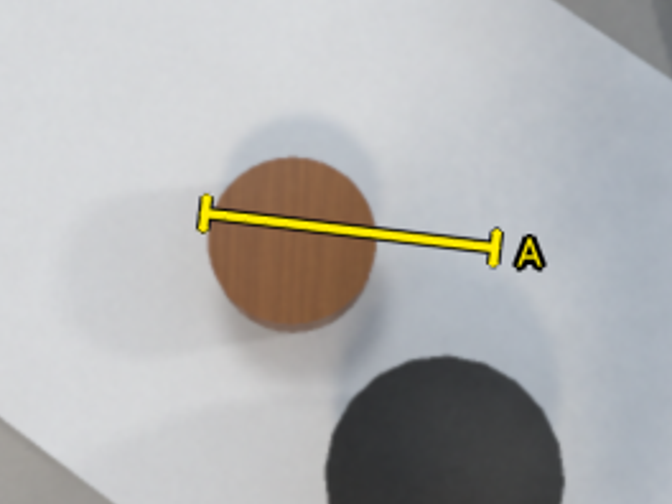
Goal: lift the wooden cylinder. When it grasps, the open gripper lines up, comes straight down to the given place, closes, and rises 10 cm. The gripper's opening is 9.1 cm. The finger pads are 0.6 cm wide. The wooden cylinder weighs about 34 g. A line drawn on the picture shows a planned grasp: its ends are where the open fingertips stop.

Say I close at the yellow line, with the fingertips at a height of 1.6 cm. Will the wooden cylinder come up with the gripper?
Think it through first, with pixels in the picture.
Open fingertips: (204, 213) and (495, 247)
Way in: clear.
The fingers overlap it by 1.2 cm from their tips.
Width at the pads: 4.9 cm
Once gripped, the pads press on it about 10° from head-on.
Weight: about 34 g
Center of mass: (292, 246), 0.7 cm horizontally from the middle of where it's gripped
The pads can hold that.
Answer: Yes.
